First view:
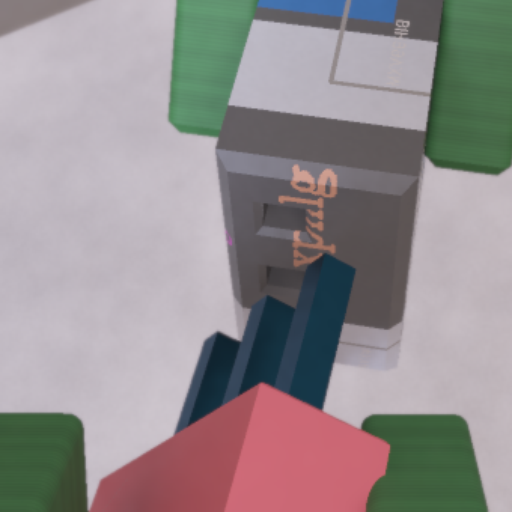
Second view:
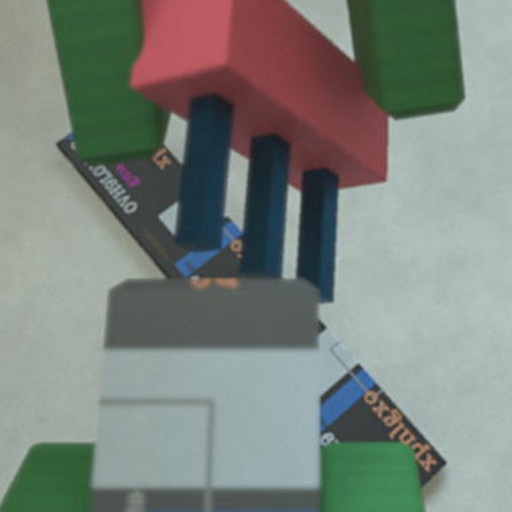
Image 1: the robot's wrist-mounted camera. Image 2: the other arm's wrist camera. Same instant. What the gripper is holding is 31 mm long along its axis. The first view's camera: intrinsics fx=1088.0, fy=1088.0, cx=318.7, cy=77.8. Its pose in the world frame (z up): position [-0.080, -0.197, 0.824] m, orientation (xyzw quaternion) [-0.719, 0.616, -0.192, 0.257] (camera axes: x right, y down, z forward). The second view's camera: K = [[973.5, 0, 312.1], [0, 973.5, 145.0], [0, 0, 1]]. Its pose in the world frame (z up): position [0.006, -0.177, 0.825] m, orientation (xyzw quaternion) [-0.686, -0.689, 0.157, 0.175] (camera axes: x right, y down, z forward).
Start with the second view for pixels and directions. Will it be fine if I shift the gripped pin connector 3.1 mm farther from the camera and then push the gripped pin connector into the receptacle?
No. Swing the gripped pin connector's back end 3° left, pivoting on its leading end. Roll it 31° counterclockwise, as seen from its back end. Then make that move, and push it straight in.
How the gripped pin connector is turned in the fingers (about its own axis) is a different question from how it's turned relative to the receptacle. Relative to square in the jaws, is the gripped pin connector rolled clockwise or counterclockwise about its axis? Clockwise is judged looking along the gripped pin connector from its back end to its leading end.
clockwise
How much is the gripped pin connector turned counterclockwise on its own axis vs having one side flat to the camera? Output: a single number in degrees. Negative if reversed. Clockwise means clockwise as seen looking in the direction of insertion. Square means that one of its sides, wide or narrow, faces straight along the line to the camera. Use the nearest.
-35
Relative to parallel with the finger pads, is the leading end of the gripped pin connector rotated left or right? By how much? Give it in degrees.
13° left
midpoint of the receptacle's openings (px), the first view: x=285, y=282
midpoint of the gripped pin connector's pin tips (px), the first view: x=274, y=307
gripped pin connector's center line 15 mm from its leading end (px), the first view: x=235, y=441
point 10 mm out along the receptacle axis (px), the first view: x=267, y=364
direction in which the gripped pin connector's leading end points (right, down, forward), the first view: [0.22, -0.73, 0.64]
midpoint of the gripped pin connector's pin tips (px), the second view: x=260, y=275
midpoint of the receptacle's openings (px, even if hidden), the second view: x=259, y=324
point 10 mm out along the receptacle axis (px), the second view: x=260, y=241
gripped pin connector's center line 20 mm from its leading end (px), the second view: x=272, y=118
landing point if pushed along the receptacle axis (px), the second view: x=259, y=317
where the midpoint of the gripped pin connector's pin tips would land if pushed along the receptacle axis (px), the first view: x=282, y=267
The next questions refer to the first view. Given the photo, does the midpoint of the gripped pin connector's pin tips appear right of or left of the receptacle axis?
left
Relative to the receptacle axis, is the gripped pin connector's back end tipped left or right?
left
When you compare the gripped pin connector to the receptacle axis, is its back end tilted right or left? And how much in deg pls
3° left
